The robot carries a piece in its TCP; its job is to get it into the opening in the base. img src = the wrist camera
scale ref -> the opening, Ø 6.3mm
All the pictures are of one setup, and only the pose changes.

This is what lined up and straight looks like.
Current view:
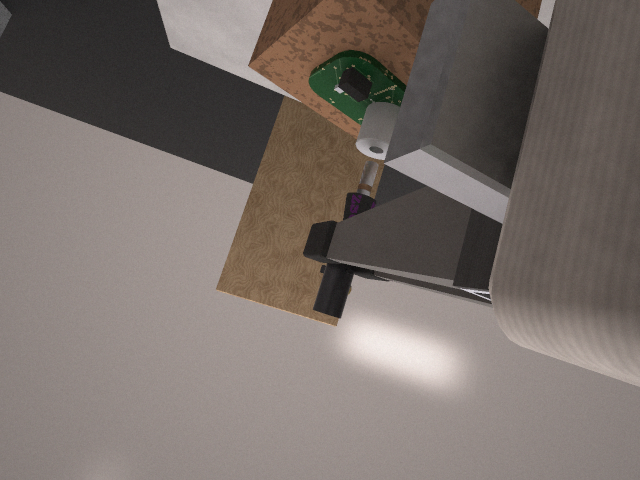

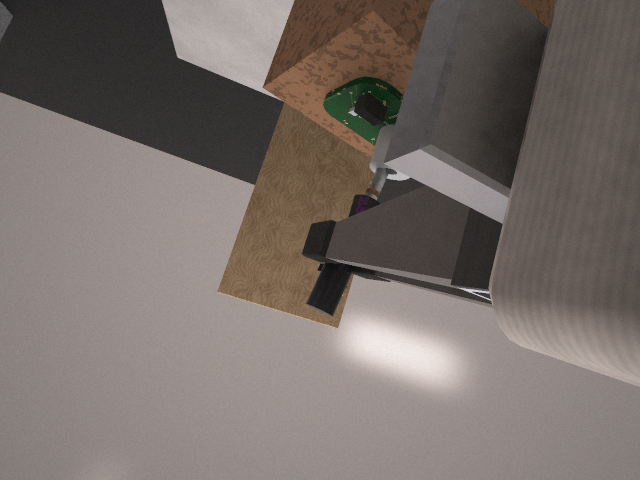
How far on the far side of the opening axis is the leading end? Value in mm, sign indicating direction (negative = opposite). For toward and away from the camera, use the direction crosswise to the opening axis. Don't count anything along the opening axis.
0.6
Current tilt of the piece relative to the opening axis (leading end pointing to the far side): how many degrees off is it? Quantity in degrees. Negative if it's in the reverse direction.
6
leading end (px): (382, 171)

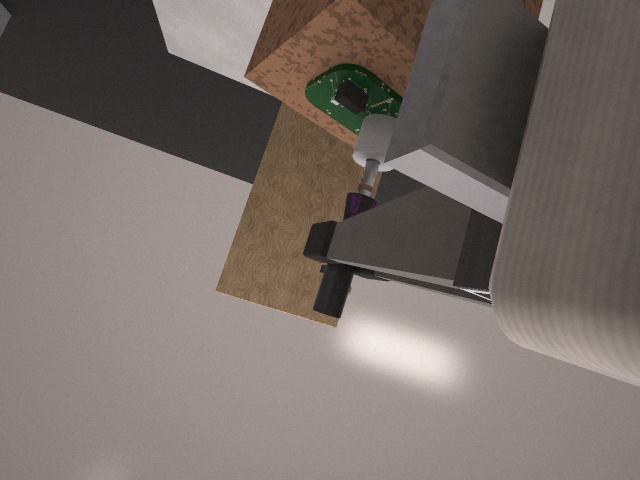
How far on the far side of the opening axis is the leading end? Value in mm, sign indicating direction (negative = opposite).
-0.1
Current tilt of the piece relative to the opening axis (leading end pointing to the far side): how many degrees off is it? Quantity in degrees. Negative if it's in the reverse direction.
-1
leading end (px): (372, 163)

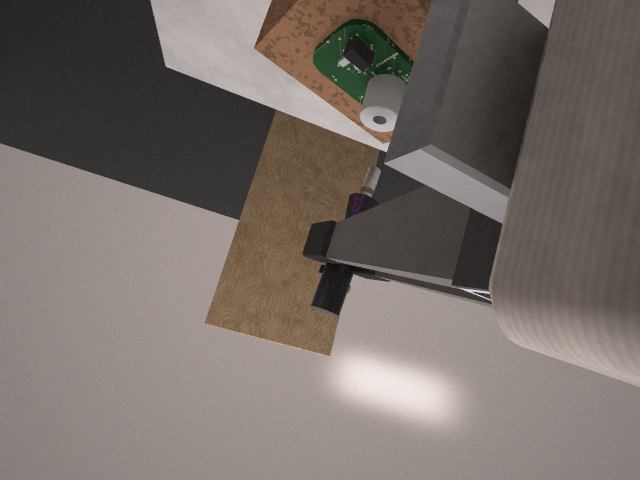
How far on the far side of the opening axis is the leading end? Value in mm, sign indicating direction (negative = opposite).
3.3
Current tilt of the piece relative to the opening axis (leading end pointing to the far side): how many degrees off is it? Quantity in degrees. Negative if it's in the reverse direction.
3
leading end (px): (374, 169)

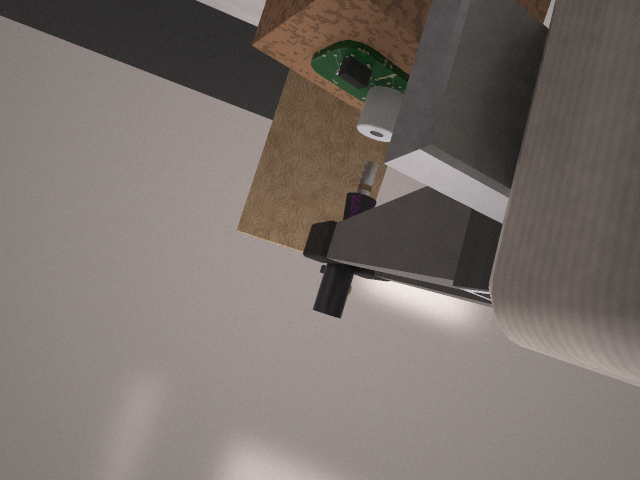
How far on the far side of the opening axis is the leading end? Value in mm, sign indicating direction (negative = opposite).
-5.2
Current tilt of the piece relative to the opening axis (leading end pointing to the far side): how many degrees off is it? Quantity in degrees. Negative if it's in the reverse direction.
10
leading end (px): (372, 163)

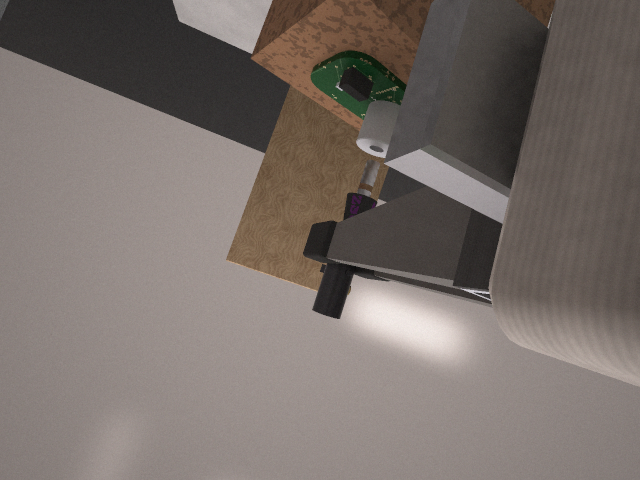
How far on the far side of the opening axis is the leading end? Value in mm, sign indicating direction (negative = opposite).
-2.6
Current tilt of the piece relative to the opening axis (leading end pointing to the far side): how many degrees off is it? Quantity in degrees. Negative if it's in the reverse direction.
1
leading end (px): (373, 162)

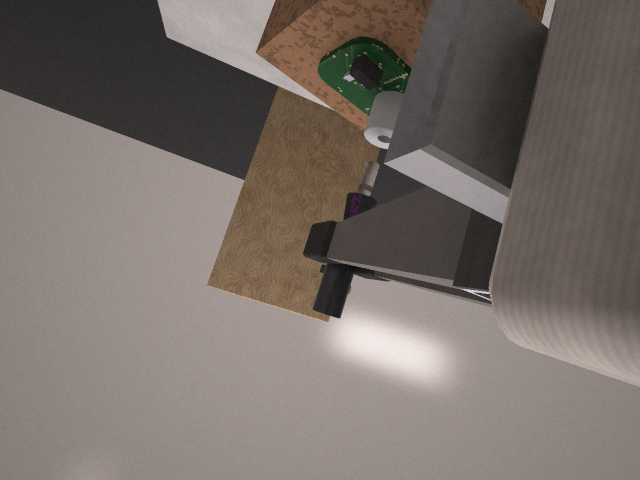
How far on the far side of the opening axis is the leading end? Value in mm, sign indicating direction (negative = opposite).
0.3
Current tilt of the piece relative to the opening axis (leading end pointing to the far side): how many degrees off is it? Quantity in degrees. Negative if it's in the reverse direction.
-1
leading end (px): (373, 163)

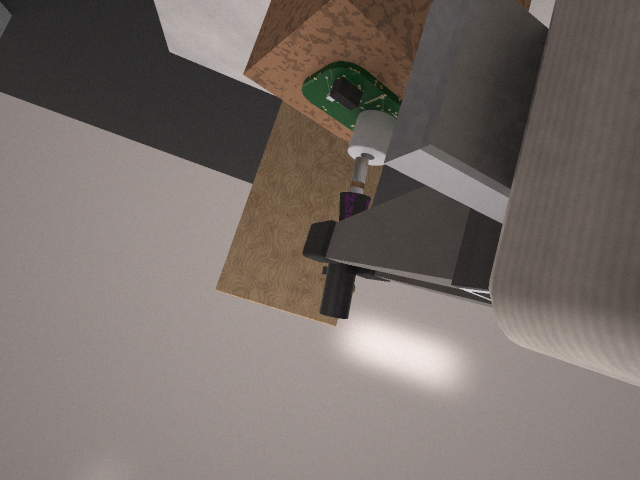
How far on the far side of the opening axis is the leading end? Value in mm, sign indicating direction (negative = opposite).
-8.2
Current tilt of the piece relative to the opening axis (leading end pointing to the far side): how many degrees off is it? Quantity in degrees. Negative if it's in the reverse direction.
-5
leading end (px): (362, 158)
